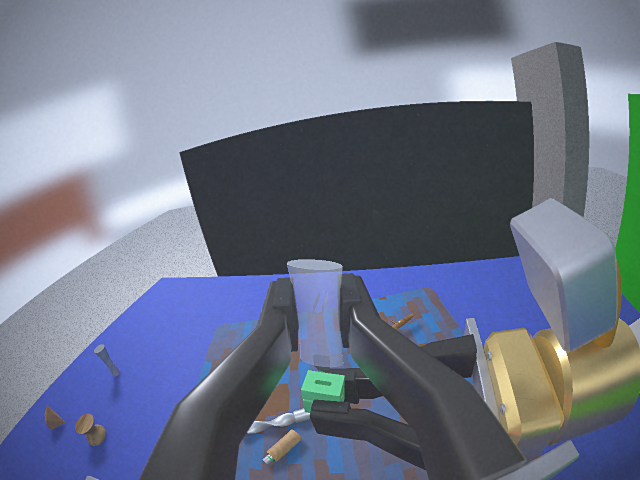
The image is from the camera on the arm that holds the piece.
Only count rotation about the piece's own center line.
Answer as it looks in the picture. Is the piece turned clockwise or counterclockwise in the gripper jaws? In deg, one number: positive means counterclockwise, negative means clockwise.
-17
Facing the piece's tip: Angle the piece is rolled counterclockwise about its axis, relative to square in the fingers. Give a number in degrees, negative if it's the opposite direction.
+17
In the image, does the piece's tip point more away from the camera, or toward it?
away
